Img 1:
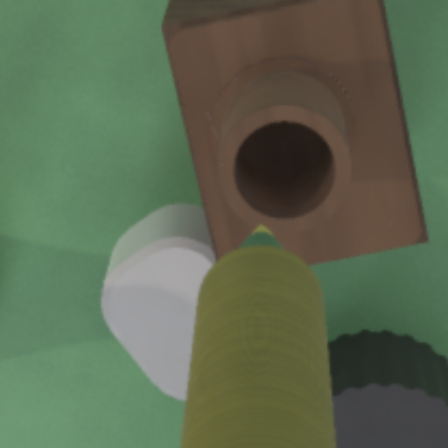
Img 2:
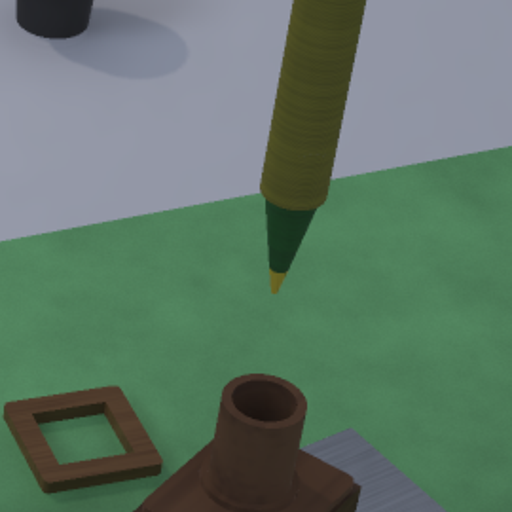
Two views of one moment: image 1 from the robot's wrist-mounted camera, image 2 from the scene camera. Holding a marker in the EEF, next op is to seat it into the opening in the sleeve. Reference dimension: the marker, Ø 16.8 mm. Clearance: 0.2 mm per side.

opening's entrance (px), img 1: (284, 170)
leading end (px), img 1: (261, 230)
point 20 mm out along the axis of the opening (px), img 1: (285, 206)
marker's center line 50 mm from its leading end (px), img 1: (259, 358)
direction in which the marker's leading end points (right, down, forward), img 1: [0.02, -0.34, 0.94]
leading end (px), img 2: (274, 292)
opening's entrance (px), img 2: (264, 400)
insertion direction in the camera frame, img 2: [-0.07, 0.77, 0.63]
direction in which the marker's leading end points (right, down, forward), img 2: [-0.07, 0.77, 0.63]
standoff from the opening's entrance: 33.1 mm
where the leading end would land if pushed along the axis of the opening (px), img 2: (255, 392)
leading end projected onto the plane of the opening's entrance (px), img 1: (262, 168)

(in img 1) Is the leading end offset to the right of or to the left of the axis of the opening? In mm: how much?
left, 3.7 mm

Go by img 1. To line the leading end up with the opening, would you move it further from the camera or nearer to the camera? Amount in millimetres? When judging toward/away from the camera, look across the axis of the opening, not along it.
further, 0.3 mm

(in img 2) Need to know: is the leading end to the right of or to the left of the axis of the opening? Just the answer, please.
left

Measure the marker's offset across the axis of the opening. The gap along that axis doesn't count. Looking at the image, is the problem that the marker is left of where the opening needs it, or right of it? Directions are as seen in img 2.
It's left of it.
